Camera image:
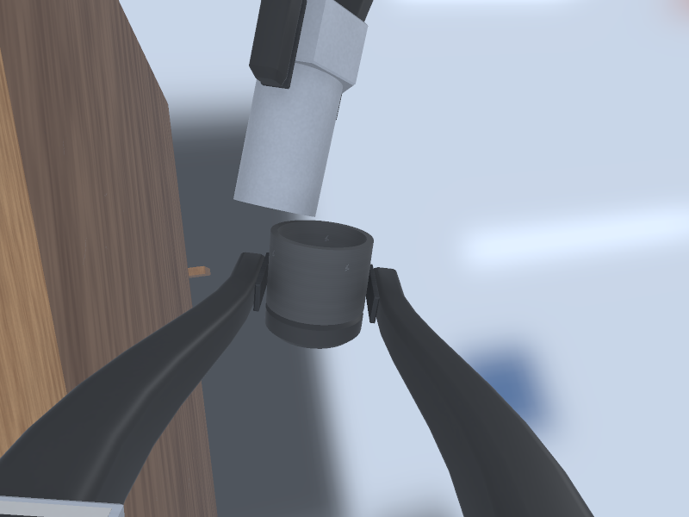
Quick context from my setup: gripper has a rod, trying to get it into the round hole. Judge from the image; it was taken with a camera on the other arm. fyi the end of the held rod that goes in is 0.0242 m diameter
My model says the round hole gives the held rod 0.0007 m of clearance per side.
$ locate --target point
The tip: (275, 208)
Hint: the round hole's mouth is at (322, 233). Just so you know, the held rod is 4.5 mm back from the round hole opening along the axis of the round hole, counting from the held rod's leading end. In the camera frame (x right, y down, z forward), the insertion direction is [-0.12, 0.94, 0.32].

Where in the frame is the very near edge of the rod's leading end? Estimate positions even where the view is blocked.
(273, 208)
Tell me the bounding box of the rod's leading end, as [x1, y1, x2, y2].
[233, 199, 315, 216]
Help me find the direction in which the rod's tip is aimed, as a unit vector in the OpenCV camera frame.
[-0.22, 0.97, 0.10]
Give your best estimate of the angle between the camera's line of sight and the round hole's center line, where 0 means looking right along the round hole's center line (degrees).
74
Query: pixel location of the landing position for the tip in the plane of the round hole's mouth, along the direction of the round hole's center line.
(274, 222)
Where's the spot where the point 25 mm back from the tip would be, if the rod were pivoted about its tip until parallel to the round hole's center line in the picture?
(280, 119)
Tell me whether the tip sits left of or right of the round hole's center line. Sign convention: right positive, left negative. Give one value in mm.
-14.3
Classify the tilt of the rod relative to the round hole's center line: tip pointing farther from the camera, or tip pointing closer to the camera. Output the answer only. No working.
Closer
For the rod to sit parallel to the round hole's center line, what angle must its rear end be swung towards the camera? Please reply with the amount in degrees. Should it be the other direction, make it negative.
+12
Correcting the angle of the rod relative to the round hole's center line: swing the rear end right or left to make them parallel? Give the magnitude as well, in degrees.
7° left
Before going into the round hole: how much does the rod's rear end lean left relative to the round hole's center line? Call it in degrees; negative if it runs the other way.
-7
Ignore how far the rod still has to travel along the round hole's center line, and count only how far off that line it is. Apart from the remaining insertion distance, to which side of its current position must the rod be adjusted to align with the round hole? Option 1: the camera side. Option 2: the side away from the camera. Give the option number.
1
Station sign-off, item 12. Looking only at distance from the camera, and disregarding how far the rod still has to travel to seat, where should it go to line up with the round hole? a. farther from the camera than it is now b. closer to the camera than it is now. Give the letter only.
b
